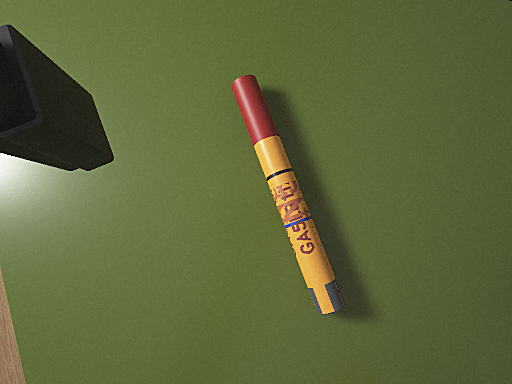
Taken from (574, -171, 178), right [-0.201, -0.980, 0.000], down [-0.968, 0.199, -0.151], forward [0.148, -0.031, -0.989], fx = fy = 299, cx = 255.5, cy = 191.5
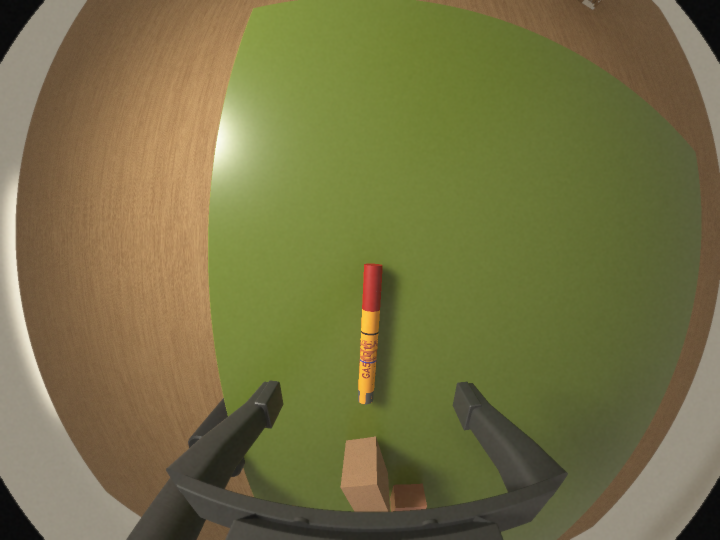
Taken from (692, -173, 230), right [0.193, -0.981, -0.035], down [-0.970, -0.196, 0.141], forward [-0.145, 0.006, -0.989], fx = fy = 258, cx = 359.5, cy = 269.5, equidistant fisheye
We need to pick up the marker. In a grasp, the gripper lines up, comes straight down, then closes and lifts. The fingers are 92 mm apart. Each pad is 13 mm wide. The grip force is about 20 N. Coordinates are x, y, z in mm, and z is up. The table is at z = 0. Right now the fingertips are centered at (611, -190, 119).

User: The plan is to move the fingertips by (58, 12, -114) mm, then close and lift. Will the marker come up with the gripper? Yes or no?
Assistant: Yes

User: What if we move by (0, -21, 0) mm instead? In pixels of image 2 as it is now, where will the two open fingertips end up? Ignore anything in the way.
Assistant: (320, 402) and (487, 396)

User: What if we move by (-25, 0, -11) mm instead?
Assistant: (284, 414) and (434, 416)

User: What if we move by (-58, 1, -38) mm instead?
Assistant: (291, 422) and (412, 426)

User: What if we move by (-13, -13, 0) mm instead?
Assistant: (302, 416) and (466, 413)
